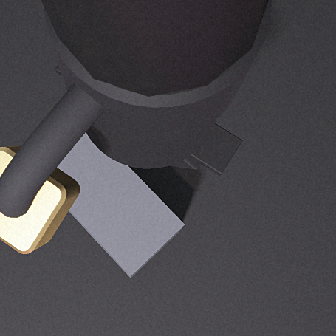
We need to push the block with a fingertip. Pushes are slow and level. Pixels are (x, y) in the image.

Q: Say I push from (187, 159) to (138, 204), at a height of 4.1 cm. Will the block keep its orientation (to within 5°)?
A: No
